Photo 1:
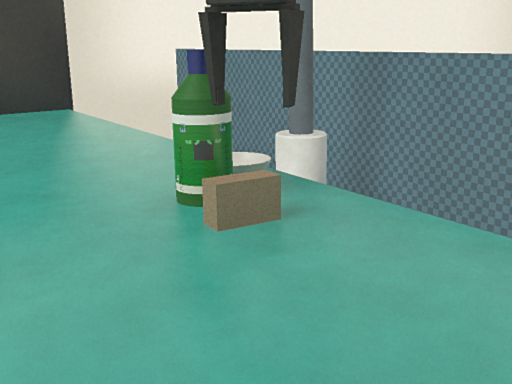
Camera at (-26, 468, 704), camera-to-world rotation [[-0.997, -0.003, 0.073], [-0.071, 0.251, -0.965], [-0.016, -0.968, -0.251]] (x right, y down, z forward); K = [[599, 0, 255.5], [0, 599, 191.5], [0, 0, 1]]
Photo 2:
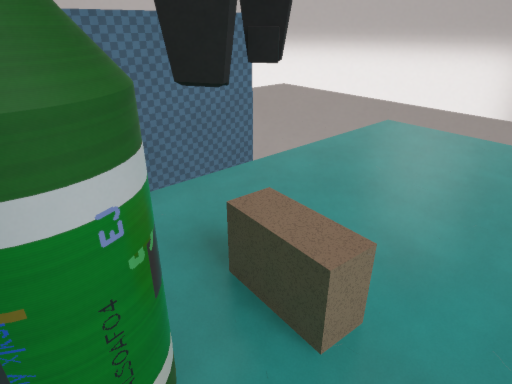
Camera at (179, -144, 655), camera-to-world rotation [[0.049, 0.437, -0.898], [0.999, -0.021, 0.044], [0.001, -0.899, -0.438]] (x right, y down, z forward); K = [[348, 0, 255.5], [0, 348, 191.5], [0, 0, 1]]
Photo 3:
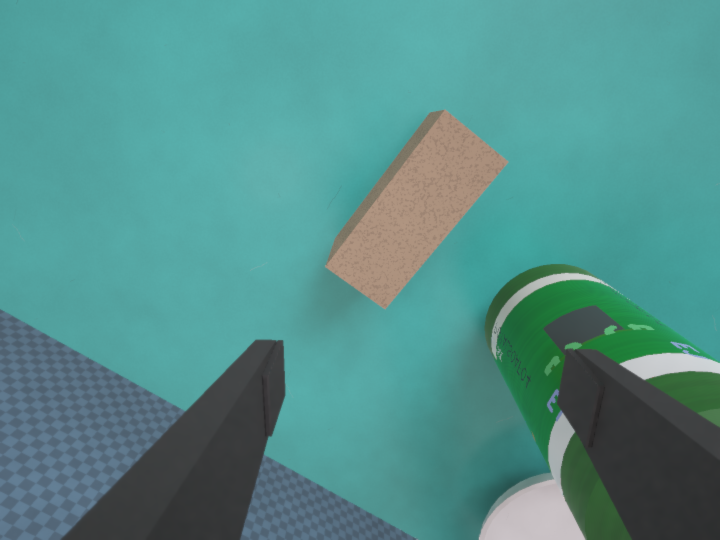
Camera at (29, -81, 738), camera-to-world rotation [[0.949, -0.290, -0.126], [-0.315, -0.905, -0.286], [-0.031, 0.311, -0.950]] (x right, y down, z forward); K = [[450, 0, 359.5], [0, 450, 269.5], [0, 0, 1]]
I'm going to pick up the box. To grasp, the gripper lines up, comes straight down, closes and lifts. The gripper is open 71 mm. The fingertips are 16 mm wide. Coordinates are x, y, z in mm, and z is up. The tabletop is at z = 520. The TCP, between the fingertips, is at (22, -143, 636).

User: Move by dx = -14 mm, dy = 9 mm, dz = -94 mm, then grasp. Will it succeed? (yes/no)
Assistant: yes

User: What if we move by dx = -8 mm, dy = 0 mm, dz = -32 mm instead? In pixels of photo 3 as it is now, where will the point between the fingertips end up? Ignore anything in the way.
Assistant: (387, 326)

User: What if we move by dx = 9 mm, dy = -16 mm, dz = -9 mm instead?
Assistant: (463, 393)
